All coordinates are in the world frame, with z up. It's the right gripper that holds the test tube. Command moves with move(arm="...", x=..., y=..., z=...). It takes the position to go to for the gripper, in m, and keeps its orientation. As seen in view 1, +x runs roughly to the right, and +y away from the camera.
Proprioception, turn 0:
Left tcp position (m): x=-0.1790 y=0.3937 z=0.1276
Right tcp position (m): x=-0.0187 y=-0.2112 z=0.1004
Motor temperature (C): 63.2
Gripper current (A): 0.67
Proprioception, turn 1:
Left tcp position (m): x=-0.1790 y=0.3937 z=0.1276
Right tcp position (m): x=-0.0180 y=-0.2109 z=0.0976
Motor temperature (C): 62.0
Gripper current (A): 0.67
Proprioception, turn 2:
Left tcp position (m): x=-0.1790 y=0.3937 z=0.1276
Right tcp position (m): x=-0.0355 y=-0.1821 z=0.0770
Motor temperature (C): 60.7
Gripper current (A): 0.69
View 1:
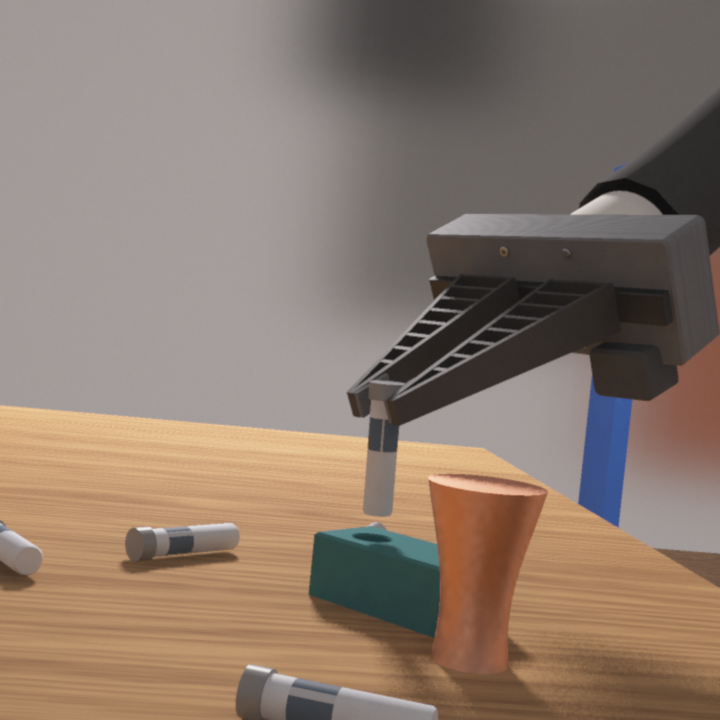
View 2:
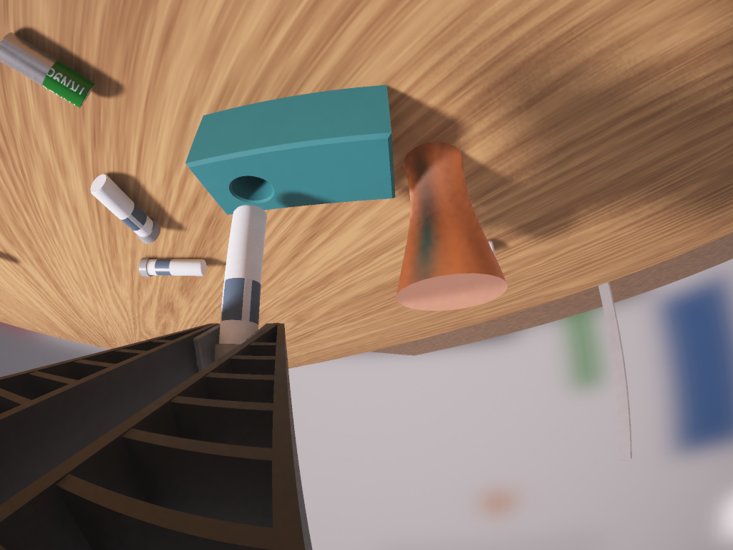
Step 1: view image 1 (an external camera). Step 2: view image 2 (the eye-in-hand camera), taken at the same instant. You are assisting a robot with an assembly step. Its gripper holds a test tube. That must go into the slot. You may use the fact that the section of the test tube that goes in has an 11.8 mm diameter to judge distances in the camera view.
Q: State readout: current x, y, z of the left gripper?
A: x=-0.1790 y=0.3937 z=0.1276
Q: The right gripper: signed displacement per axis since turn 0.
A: x=-0.0168 y=0.0291 z=-0.0234
